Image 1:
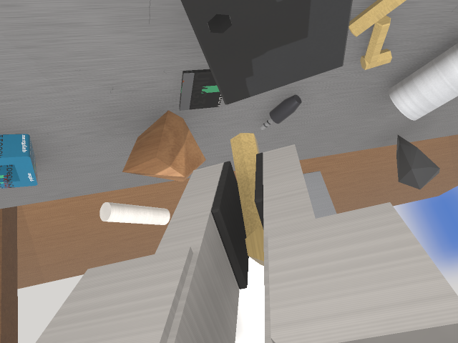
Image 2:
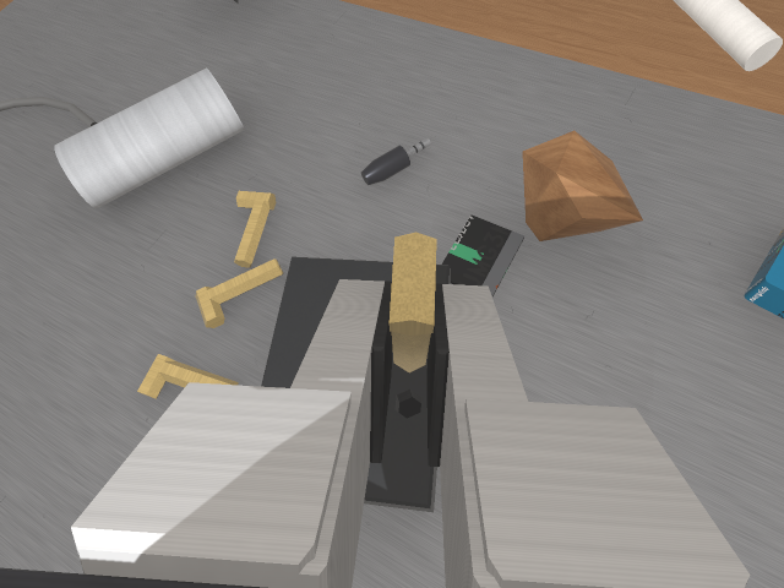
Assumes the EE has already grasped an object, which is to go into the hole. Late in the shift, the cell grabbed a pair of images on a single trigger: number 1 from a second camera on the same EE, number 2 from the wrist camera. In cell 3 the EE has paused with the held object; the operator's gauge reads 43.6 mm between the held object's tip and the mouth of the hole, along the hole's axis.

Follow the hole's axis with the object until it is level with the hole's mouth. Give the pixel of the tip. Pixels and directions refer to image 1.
(210, 29)
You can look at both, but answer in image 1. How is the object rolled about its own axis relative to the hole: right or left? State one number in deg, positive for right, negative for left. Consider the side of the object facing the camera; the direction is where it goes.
-3
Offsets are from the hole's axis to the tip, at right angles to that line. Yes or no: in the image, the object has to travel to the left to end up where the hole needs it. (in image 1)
No
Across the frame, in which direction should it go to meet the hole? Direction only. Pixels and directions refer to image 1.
right
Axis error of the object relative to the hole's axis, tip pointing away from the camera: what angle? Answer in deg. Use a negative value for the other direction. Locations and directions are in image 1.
3
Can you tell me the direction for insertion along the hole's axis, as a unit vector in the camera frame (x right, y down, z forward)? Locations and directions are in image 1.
[-0.26, -0.88, 0.39]
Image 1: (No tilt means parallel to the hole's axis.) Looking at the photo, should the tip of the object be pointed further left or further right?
It should be pointed further left.
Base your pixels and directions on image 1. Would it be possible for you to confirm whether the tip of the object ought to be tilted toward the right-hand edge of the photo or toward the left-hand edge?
It ought to be tilted toward the left-hand edge.
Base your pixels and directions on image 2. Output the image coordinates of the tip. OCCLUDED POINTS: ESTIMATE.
(410, 355)
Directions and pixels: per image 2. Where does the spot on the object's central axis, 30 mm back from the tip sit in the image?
(412, 309)
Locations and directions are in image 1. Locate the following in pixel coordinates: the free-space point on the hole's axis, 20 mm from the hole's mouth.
(234, 69)
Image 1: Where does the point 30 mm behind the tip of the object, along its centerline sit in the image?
(262, 238)
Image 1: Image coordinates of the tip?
(243, 138)
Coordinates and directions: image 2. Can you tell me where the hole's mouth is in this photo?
(408, 403)
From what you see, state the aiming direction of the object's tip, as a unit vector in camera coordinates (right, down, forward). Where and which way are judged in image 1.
[-0.15, -0.89, 0.44]
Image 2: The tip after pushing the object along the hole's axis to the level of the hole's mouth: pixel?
(420, 401)
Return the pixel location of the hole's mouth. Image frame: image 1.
(219, 24)
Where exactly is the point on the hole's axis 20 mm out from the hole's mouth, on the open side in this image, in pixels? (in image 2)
(402, 385)
